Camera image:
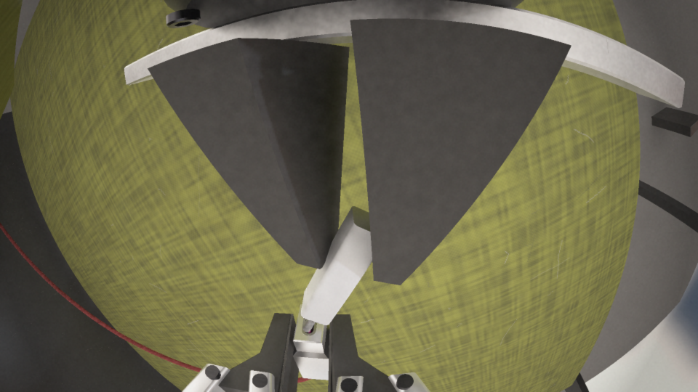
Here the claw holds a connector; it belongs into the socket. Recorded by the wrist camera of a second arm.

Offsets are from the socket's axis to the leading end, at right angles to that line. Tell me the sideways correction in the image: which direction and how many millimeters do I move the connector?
Right, 1.0 mm
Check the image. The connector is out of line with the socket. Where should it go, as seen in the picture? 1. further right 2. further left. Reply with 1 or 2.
1
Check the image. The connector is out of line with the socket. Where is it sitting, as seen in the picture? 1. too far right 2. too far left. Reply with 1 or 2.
2
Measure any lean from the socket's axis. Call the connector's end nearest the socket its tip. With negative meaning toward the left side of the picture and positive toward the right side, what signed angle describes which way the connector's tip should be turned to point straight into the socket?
+29.2°
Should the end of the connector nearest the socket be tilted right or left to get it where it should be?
right
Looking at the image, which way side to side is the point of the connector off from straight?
Left
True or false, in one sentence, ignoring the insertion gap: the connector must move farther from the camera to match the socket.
True, it must move farther from the camera.
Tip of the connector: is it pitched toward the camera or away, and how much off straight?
Toward, 1.9°
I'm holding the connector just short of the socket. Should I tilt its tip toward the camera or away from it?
Away from the camera.
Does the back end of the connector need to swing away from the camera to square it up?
No
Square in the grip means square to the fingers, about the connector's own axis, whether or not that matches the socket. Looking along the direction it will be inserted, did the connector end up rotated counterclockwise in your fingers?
Yes
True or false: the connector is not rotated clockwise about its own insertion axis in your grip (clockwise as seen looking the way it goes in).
True
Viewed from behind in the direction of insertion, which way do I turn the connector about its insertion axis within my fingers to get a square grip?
Clockwise
